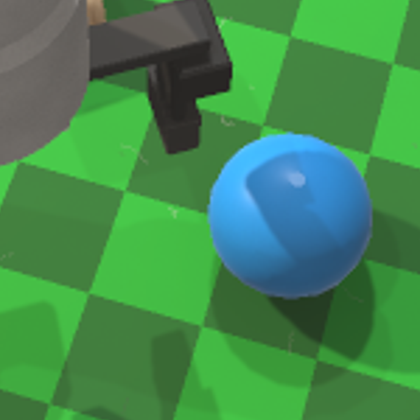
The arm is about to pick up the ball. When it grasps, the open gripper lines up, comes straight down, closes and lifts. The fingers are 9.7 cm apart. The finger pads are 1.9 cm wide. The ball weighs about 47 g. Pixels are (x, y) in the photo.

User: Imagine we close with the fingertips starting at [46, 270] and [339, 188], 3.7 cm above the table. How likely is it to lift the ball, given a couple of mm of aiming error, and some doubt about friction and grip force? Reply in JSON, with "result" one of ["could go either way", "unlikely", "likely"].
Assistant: {"result": "unlikely"}
